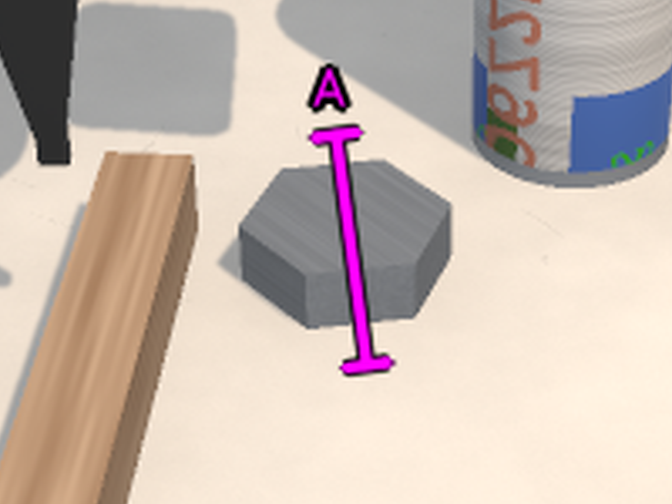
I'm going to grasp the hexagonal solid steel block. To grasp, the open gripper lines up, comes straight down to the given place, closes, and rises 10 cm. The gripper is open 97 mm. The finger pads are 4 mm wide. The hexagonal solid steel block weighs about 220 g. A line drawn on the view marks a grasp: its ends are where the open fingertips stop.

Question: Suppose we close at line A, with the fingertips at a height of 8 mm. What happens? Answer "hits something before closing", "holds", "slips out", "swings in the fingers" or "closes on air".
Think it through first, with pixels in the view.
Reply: Open fingertips: (336, 135) and (366, 365)
Way in: clear.
The fingers overlap it by 8 mm from their tips.
Width at the pads: 45 mm
Once gripped, the pads press on it about 5° from head-on.
Weight: about 220 g
Center of mass: (346, 241), 1 mm horizontally from the middle of where it's gripped
The pads can hold that.
Answer: holds
